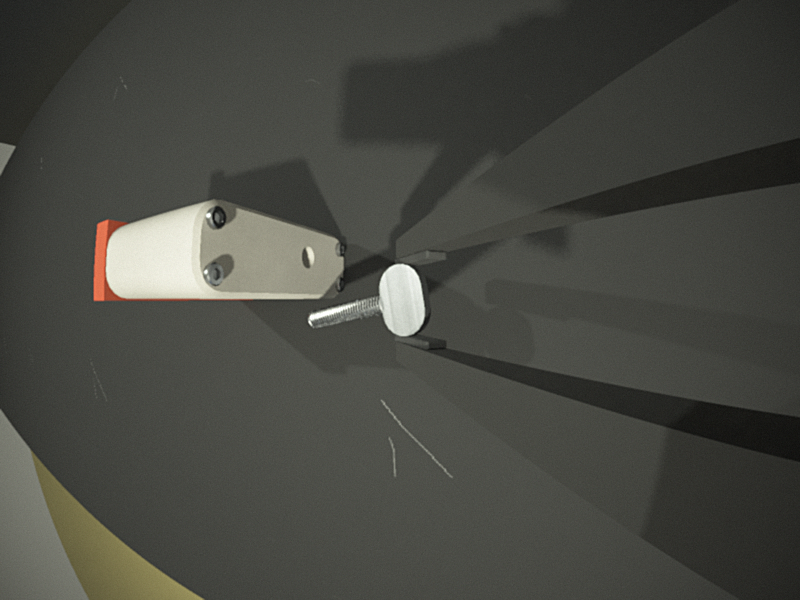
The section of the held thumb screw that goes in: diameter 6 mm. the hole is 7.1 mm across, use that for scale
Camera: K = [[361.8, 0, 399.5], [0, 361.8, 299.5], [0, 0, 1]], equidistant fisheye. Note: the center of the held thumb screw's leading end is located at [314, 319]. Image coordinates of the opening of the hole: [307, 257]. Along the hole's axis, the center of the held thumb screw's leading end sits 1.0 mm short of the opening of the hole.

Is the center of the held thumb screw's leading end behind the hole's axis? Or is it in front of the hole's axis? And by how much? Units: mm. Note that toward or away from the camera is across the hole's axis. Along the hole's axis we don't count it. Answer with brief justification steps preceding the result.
Tip at [314, 319], hole at [307, 257]
Gap along the axis ≈ 1.0 mm
Pushed straight in, it lands at [311, 319]
Its miss has a component of 3.0 px away from the viewer
Scale that way ≈ 1.6 px/mm
Offset = 3.0 / 1.6 = 1.9 mm
Answer: 1.9 mm behind
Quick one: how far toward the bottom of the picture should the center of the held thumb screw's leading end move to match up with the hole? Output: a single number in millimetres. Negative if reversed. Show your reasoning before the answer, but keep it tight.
Tip at [314, 319], hole at [307, 257]
Gap along the axis ≈ 1.0 mm
Pushed straight in, it lands at [311, 319]
Its miss has a component of 61.9 px toward the bottom of the picture
Scale that way ≈ 2.99 px/mm
Offset = 61.9 / 2.99 = 20.7 mm
Answer: -20.7
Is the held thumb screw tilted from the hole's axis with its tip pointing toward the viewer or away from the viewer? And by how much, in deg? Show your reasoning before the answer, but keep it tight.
If it were straight, the held thumb screw would be seen about 58° from end-on
It's seen about 42° from end-on
Its rear end leans 58 - 42 = 16° toward the viewer, so its tip points away from the viewer
Answer: 16 degrees away
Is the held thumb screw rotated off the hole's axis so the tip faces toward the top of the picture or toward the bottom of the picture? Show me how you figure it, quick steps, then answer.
Tip at [314, 319]
30 mm back along its center line: [383, 304]
If it were straight, that would be at [398, 321]
The difference has a component of 18.7 px toward the top of the picture
At about 3.39 px/mm, that's 18.7 / 3.39 = 5.5 mm
Its rear end leans asin(5.5 / 30) = 11° that way, so its tip points toward the bottom of the picture
Answer: Down
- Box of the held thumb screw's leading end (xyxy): [307, 310, 320, 327]
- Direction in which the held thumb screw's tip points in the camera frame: [-0.81, 0.17, 0.56]
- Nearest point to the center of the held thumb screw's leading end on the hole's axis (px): [310, 257]
